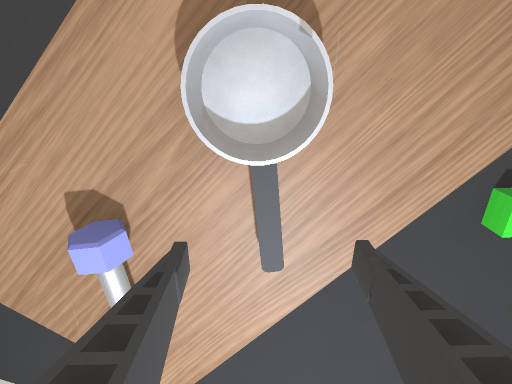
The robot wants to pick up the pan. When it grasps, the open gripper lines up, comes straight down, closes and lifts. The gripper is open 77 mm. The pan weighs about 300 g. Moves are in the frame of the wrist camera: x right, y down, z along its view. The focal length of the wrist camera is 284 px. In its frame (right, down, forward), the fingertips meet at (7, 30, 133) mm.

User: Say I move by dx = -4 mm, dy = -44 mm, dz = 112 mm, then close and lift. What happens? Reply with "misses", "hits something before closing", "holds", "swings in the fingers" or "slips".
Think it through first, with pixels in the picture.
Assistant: Open fingertips: (215, 175) and (304, 175)
Their height above the table: 23 mm
Way in: clear.
The fingers overlap it by 7 mm from their tips.
Width at the pads: 22 mm
Once gripped, the pads press on it head-on.
Weight: about 300 g
Center of mass: (257, 105), 58 mm horizontally from the middle of where it's gripped
The pads can hold that.
Answer: holds

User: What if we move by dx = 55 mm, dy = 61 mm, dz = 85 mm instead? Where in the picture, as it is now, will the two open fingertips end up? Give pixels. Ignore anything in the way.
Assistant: (286, 310) and (386, 308)

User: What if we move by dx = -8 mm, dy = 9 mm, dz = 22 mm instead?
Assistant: (184, 263) and (325, 261)

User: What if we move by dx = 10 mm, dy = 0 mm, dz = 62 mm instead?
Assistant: (225, 235) and (337, 234)

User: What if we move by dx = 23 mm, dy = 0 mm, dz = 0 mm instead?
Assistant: (238, 256) and (401, 254)

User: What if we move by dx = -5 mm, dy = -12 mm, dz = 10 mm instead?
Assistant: (184, 228) and (336, 226)

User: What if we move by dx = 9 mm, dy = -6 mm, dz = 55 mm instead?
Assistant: (222, 228) and (338, 226)

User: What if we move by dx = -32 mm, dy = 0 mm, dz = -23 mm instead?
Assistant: (92, 269) and (291, 267)

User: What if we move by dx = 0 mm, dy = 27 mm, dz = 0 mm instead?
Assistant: (189, 314) and (352, 311)
